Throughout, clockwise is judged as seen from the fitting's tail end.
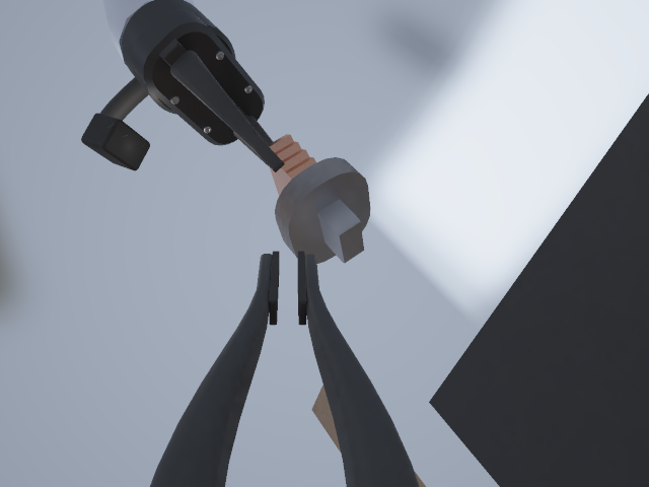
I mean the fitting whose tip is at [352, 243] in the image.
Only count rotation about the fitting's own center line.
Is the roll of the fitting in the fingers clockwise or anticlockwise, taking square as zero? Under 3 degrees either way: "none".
Anticlockwise
